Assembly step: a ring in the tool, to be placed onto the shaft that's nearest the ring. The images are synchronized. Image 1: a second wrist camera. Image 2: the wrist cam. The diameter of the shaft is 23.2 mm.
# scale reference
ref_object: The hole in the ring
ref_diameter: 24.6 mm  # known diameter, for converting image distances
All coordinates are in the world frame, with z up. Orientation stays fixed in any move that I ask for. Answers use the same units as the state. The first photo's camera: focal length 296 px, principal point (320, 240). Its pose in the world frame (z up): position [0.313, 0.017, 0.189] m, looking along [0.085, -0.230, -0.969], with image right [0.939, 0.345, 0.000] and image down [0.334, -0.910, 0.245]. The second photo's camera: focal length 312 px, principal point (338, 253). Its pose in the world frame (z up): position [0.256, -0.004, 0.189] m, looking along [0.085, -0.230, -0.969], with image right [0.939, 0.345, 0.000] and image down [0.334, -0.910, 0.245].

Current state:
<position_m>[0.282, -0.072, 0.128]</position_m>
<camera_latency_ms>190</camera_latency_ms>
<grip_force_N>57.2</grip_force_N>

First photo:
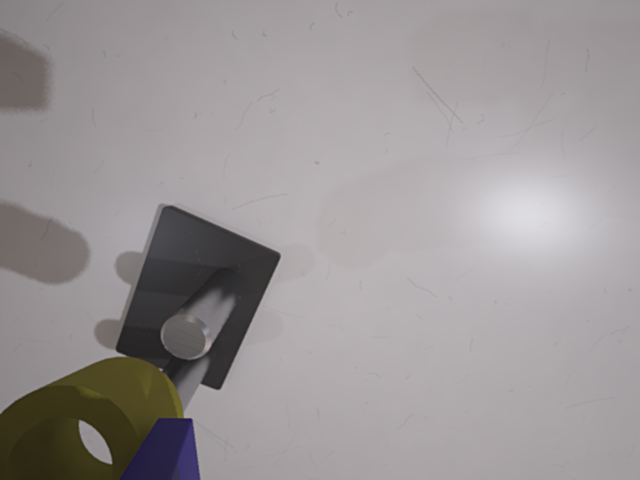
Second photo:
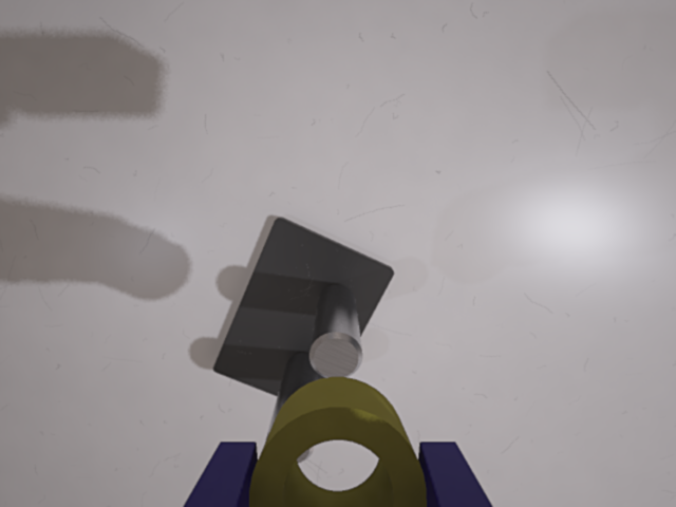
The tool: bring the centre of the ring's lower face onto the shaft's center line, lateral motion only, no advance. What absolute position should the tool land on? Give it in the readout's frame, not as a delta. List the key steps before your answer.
Now at [0.282, -0.072, 0.128]
Move by [0.000, -0.001, 0.000]
x: 0.282 + 0.000 = 0.282
y: -0.072 - 0.001 = -0.073
z: 0.128 + 0.000 = 0.128
Final answer: [0.282, -0.073, 0.128]
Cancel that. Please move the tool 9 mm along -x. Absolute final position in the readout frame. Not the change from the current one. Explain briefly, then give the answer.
Now at [0.282, -0.072, 0.128]
Move by [-0.009, 0.000, 0.000]
x: 0.282 - 0.009 = 0.273
y: -0.072 + 0.000 = -0.072
z: 0.128 + 0.000 = 0.128
Final answer: [0.273, -0.072, 0.128]
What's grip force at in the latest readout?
57.2 N
